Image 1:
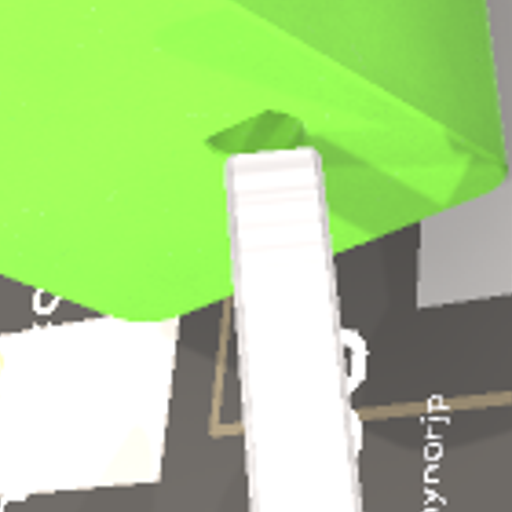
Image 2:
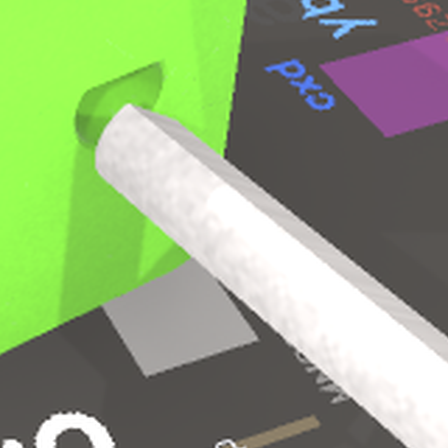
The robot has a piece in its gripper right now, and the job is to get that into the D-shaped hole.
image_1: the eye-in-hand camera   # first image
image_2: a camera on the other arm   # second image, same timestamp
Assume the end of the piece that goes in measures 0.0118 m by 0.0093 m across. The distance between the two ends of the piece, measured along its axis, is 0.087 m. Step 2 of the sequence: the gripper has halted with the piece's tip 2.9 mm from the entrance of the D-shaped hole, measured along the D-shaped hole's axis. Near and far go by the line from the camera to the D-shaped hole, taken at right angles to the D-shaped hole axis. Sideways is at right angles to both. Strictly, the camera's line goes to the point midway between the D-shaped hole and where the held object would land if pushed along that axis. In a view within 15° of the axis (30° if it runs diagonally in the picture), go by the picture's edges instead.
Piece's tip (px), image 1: (273, 165)
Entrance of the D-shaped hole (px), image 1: (256, 136)
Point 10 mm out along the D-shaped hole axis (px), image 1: (258, 211)
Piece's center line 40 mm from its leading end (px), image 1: (304, 492)
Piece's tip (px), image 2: (136, 136)
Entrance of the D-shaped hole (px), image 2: (121, 102)
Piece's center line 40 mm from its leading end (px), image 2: (416, 370)
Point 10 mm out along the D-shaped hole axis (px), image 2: (177, 154)
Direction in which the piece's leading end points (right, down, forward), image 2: [-0.56, -0.51, 0.65]
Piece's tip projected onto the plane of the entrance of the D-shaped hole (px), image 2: (120, 122)
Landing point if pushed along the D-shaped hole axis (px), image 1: (272, 144)

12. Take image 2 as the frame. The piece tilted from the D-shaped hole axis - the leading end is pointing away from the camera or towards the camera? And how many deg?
Towards, 2 degrees

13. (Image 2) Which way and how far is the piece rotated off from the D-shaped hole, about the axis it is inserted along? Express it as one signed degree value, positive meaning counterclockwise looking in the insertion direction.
-39°

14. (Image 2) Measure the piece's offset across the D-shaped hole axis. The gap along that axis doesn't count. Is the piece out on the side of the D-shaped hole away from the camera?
Yes

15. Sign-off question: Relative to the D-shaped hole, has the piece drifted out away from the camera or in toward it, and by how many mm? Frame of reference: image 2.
Out away from the camera, 2.4 mm

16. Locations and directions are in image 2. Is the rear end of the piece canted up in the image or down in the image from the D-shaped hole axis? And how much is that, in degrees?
Up, 3 degrees

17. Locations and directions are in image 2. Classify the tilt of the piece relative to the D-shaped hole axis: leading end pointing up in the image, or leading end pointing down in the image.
Down

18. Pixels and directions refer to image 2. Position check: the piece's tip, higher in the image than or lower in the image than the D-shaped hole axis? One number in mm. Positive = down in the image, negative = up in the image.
1.7

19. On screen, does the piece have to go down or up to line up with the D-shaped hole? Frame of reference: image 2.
Up

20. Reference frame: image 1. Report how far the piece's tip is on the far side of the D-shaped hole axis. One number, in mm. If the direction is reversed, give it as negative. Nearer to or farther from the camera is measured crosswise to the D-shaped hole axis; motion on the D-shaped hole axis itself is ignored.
2.2
